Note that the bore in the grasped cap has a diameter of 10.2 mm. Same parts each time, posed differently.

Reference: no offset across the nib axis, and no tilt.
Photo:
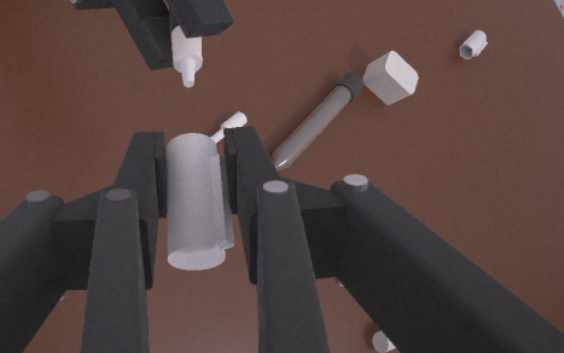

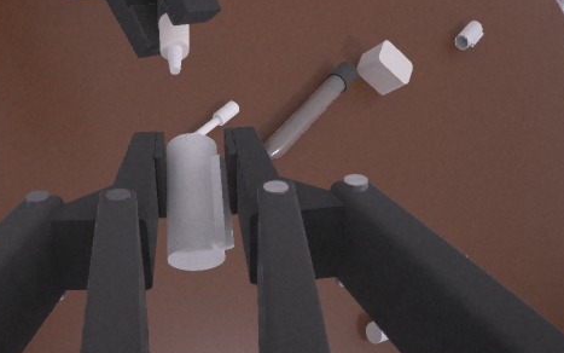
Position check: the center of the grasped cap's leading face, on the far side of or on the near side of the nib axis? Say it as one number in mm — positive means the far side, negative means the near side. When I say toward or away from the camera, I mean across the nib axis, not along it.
2.2
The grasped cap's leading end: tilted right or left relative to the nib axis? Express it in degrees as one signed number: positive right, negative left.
0
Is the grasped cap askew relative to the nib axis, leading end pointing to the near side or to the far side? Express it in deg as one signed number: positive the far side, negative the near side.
0
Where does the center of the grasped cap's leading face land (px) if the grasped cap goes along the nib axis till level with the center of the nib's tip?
(188, 76)

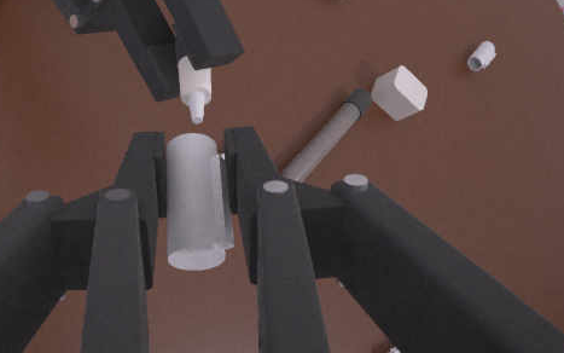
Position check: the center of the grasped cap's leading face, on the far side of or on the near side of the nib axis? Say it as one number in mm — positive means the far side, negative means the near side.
0.1
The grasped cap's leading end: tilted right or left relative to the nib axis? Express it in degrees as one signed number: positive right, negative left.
0
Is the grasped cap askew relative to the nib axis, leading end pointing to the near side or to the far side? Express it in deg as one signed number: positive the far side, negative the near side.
0
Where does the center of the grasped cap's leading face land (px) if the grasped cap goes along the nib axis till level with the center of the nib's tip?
(190, 120)

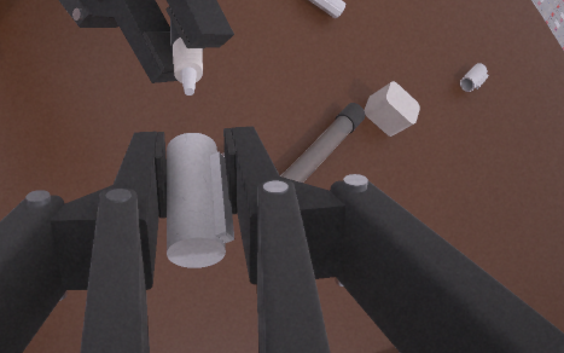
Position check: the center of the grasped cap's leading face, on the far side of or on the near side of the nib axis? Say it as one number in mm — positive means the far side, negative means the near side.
0.3
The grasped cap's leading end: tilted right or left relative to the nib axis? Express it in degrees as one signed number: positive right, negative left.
0
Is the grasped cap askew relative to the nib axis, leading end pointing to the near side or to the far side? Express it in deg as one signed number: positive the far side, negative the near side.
0
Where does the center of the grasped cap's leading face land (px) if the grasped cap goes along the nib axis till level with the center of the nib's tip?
(189, 92)

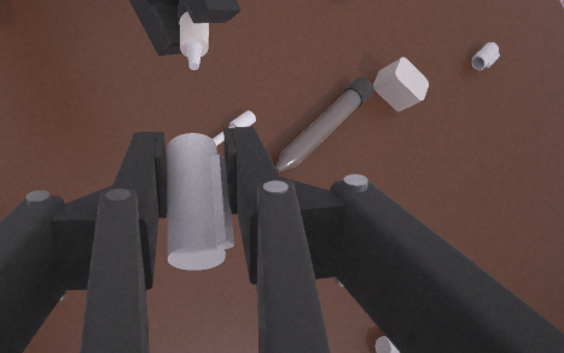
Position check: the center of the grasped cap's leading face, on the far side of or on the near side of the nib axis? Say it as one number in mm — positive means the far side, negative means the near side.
1.7
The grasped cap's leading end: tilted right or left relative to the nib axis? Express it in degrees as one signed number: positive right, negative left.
-3
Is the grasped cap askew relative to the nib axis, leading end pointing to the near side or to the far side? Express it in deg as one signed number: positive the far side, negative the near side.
-2
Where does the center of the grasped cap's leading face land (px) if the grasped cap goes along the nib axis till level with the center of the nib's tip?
(192, 70)

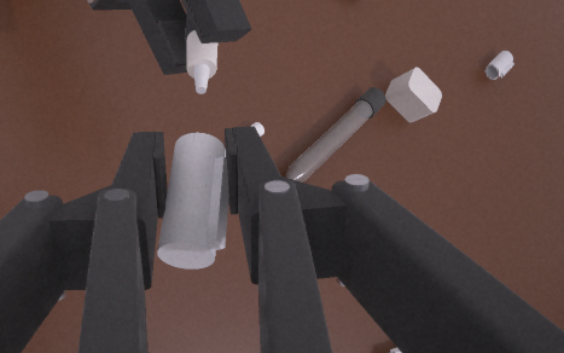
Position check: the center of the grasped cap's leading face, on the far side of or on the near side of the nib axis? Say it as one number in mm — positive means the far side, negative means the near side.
2.5
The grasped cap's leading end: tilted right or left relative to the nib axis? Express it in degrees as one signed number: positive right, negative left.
4
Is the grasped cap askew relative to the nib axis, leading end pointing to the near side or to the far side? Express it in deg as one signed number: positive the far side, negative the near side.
1
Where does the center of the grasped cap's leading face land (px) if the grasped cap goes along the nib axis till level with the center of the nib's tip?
(201, 96)

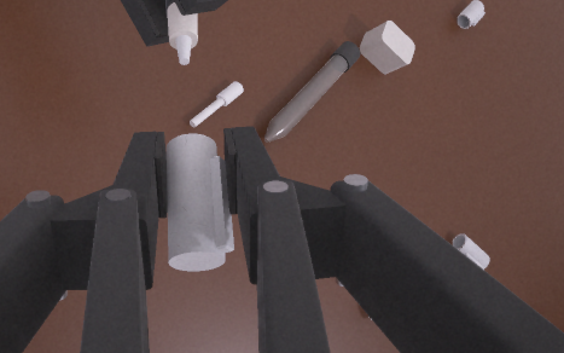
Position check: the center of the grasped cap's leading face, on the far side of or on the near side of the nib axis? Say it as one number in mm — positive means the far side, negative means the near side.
1.8
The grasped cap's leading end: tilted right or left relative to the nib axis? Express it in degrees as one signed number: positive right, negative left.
0
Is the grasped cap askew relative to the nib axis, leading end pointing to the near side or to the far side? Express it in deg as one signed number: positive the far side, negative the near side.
0
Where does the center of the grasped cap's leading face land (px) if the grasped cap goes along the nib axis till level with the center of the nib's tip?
(187, 65)

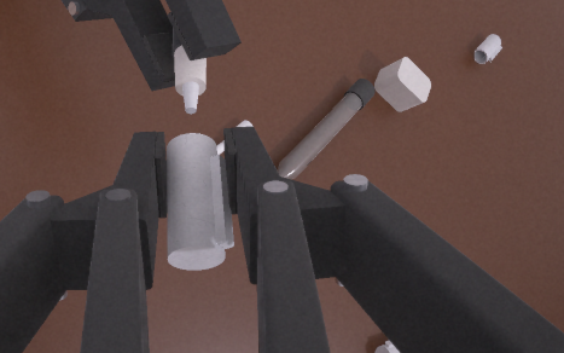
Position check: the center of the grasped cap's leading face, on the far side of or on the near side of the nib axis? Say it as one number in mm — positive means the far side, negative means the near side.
1.5
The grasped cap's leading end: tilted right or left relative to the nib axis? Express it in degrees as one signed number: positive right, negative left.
-2
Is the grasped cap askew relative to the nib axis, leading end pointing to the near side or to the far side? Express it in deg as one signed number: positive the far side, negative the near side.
2
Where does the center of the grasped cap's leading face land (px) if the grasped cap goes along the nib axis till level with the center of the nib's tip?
(191, 114)
